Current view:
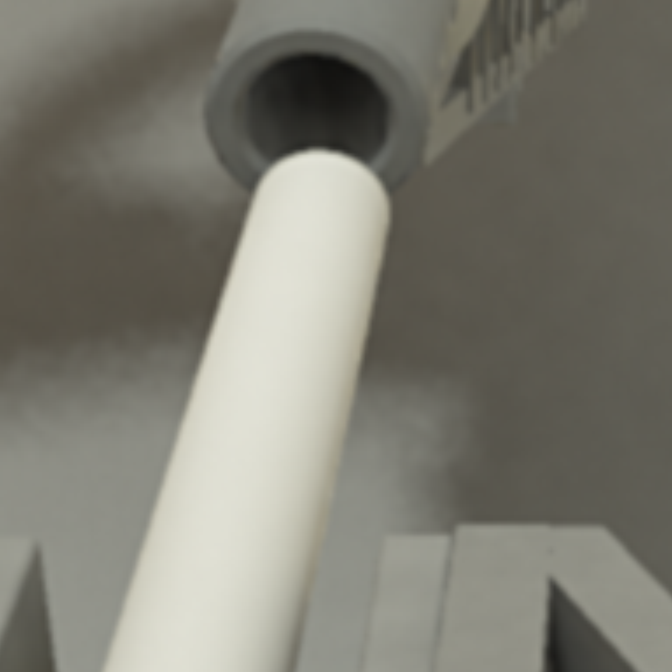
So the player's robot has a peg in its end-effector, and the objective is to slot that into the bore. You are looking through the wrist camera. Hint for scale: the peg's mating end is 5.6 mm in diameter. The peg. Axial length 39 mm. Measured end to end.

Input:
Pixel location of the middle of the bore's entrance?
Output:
x=315, y=122
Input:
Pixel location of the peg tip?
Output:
x=321, y=210
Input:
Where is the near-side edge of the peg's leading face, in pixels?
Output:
x=337, y=154
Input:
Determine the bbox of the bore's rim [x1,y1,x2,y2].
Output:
[241, 57, 388, 185]
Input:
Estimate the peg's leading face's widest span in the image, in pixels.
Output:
135
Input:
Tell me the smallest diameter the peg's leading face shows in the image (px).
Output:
114
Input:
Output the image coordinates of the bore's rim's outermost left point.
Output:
x=243, y=103
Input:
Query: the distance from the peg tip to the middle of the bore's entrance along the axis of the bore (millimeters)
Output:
1
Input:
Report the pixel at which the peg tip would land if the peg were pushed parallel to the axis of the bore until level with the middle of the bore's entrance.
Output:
x=325, y=196
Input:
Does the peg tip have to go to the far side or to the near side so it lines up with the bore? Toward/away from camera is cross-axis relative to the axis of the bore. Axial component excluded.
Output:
near side
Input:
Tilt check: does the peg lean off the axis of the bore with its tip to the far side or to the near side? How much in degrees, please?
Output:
0°
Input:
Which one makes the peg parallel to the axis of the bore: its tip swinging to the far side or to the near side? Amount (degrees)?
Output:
0°
